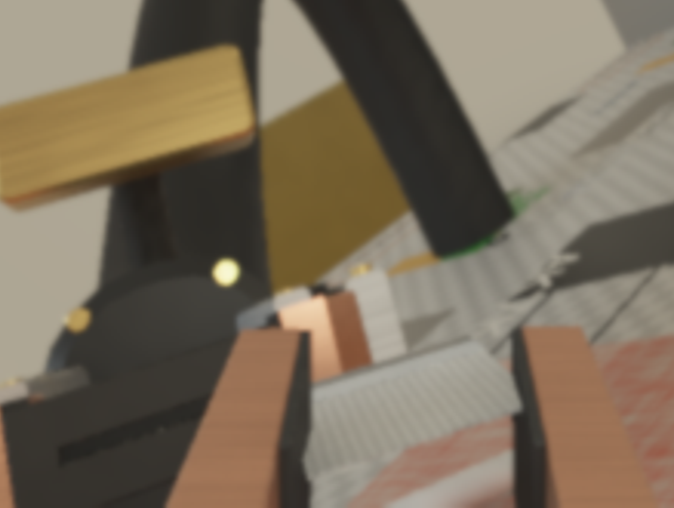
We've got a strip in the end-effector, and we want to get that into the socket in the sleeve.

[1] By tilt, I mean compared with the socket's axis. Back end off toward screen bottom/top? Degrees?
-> Toward screen bottom, 10°
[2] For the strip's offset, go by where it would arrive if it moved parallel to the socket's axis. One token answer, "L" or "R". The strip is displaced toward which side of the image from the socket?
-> R
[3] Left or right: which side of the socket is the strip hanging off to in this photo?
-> right
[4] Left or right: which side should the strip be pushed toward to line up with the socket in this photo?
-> left
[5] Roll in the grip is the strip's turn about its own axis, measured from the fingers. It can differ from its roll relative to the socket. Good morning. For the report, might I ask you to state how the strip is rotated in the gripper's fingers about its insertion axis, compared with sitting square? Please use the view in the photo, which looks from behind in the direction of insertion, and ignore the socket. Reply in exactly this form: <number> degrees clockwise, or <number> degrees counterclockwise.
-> 14 degrees counterclockwise
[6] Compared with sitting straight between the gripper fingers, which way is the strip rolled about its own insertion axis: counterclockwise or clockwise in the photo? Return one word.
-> counterclockwise
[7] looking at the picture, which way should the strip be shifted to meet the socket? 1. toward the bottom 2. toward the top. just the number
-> 1
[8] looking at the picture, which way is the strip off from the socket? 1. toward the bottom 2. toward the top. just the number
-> 2
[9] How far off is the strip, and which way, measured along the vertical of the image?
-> 7.6 mm toward the top
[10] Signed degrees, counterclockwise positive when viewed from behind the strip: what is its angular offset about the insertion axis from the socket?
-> -2
